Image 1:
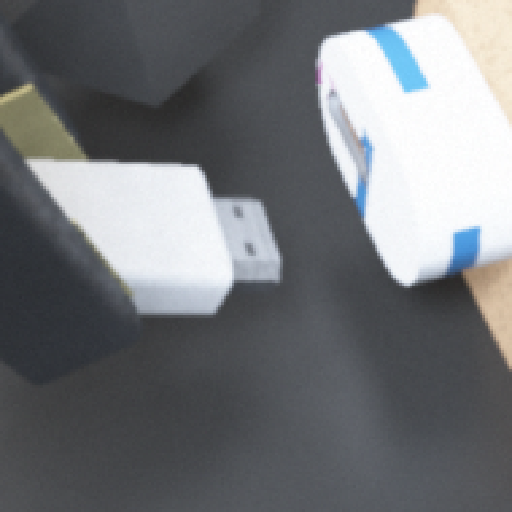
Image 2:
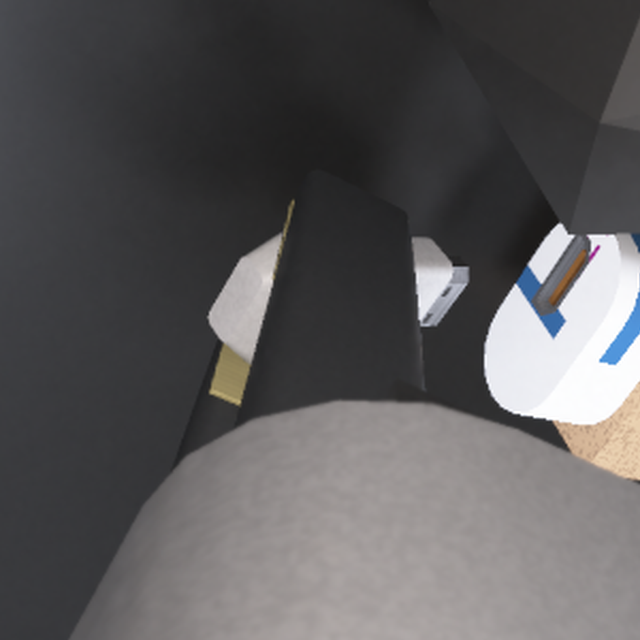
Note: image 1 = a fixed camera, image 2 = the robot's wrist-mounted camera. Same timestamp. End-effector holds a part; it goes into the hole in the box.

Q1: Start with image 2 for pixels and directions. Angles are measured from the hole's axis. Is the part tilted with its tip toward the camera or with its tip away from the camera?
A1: It's tilted 19° with its tip away from the camera.
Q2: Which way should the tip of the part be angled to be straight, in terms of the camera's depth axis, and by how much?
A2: Toward the camera, 19°
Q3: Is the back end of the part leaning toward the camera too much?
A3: Yes
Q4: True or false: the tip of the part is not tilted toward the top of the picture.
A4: False
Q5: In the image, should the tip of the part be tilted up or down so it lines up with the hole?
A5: down
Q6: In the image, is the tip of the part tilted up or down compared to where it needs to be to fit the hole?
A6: up
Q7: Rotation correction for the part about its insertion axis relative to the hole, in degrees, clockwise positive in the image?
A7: -3
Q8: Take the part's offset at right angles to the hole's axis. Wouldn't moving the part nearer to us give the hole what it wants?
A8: Yes
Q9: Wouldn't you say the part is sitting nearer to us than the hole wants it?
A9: No
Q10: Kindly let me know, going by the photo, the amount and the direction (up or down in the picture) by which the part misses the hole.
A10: Down, 7.9 mm
